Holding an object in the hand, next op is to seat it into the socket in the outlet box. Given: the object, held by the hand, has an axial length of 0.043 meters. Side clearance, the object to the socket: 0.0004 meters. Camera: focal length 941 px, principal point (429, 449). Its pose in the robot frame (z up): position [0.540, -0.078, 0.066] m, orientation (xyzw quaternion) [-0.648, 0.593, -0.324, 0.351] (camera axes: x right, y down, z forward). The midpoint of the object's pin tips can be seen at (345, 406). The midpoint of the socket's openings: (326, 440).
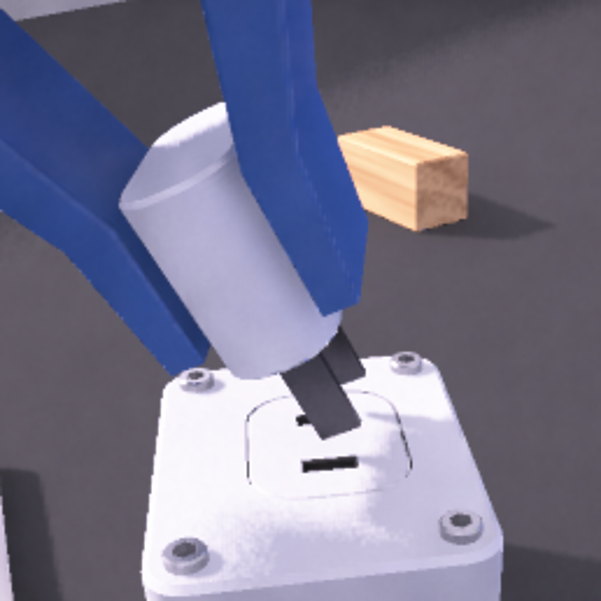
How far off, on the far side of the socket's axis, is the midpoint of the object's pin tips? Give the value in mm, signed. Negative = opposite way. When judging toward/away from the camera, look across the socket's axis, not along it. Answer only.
+2.5
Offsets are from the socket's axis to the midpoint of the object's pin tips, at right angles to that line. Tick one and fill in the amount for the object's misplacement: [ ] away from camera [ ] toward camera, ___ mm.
Away from camera, 2.5 mm
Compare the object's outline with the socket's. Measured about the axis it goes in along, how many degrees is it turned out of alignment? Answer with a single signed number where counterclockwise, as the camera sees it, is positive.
-11.0 degrees
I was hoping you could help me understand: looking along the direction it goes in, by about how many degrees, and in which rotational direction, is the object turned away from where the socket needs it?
11.0° clockwise
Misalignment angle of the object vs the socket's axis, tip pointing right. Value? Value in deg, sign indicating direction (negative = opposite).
+24.0
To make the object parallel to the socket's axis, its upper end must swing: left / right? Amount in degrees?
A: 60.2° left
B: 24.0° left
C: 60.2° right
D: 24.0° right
D
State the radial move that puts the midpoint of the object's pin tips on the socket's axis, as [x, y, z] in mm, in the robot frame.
[-3.1, 2.6, 0.0]
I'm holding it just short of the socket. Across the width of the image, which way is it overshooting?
To the right.
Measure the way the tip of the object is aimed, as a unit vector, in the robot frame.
[0.12, -0.39, -0.91]
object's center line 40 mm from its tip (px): (200, 164)
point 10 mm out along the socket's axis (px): (322, 380)
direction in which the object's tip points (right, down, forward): [0.40, 0.72, 0.57]
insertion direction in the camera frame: [0.00, 0.84, 0.54]
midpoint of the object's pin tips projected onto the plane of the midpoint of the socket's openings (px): (347, 430)
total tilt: 24.1°
